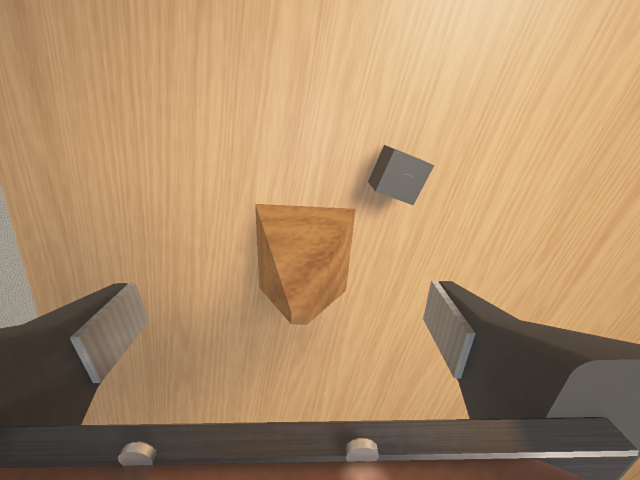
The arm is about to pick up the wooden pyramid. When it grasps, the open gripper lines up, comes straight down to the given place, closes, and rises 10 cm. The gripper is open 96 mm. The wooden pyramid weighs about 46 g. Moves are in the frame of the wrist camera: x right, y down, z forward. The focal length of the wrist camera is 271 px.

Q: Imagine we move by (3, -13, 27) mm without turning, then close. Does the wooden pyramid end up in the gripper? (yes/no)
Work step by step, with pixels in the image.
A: Open fingertips: (190, 257) and (408, 256)
Their height above the table: 44 mm
Way in: clear.
Between the pads: nothing. They close 1 mm to the side of it.
Answer: no

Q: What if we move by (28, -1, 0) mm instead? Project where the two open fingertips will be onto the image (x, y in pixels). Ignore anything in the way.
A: (227, 298) and (509, 296)

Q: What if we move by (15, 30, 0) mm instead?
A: (186, 392) and (468, 388)

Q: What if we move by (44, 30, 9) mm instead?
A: (277, 377) and (533, 374)

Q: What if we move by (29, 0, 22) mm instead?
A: (246, 290) and (474, 288)
